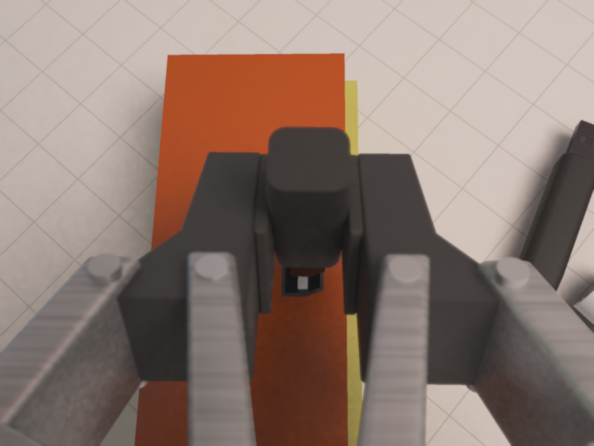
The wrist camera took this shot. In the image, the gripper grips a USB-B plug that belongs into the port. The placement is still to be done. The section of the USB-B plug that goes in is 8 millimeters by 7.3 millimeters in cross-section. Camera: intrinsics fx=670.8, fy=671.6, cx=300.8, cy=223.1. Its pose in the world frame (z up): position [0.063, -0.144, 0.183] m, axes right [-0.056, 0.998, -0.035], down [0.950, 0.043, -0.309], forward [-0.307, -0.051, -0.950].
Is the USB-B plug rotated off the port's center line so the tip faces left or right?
left
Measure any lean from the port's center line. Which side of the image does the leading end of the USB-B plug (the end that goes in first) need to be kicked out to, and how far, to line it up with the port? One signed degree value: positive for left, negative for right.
-2°
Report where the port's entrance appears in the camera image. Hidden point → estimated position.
(302, 274)
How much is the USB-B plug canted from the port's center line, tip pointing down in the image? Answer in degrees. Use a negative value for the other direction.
+1
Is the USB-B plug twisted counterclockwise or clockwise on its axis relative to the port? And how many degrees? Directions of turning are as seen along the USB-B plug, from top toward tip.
0°
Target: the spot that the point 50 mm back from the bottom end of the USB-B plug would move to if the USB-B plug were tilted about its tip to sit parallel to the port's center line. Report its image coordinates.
(299, 169)
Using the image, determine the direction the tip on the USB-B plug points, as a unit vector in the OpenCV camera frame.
[0.01, 0.33, 0.94]
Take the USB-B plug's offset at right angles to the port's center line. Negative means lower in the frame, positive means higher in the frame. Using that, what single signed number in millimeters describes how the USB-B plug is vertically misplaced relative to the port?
+1 mm
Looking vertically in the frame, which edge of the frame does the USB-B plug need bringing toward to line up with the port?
The bottom edge
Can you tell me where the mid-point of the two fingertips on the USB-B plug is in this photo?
(308, 196)
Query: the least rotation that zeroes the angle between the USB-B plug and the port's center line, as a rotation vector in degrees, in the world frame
[2, 1, 0]
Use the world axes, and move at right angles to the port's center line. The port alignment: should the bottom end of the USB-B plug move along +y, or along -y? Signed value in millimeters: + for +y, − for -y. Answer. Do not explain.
-1
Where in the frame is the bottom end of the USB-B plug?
(308, 259)
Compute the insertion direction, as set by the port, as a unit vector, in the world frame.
[0.00, 0.00, -1.00]
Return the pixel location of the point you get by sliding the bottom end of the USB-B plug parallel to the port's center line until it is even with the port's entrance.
(309, 270)
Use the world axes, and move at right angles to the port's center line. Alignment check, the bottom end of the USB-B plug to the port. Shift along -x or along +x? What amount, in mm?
+x, 1 mm
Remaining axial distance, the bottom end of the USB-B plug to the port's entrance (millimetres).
Can't tell exactly when looking along the axis: roughly 3 to 20 mm. A look from the side would settle it.
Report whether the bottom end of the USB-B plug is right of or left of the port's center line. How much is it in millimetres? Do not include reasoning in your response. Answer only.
right, 1 mm
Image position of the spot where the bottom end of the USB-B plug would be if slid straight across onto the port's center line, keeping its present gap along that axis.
(301, 263)
